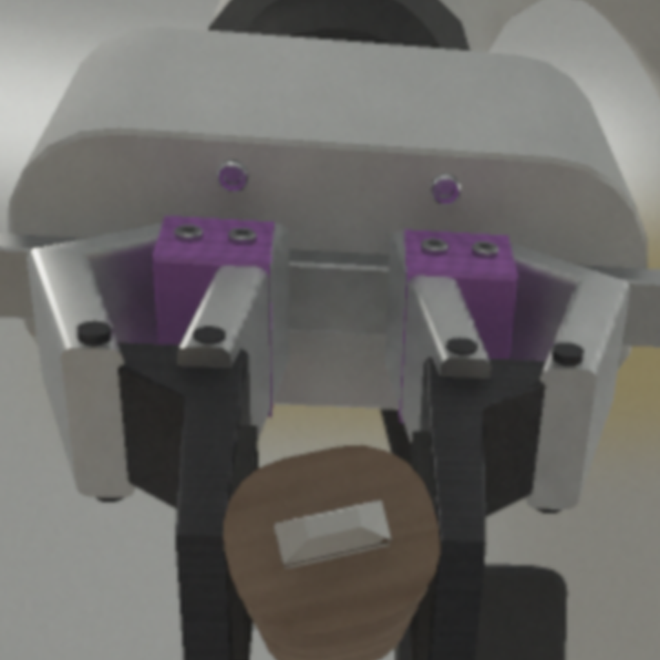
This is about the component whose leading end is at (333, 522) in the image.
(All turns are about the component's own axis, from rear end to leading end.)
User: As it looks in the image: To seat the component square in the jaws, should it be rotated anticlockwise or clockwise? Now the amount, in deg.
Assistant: clockwise, 14°

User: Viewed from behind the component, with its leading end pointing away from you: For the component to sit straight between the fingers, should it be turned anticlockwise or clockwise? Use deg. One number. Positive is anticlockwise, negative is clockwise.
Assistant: 14
